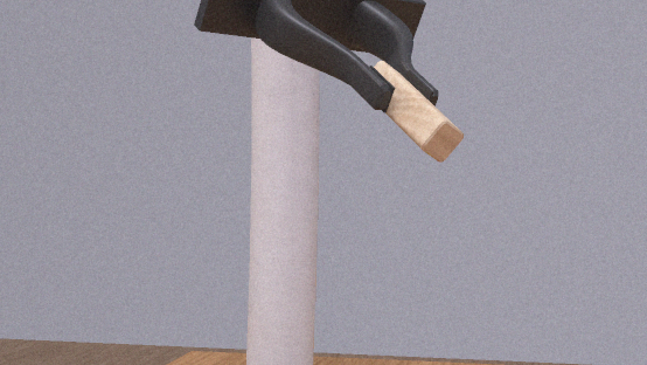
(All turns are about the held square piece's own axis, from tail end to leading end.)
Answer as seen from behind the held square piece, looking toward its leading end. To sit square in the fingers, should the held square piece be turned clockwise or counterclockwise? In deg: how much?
25° clockwise
